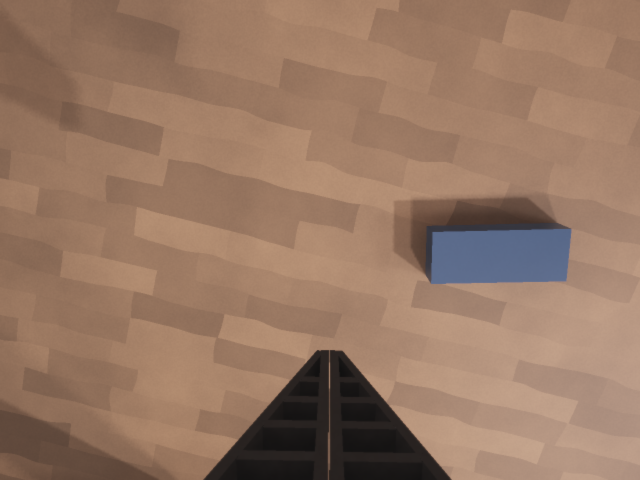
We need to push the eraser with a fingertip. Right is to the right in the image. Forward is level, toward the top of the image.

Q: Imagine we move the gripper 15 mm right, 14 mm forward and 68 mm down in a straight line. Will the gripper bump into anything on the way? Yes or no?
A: No
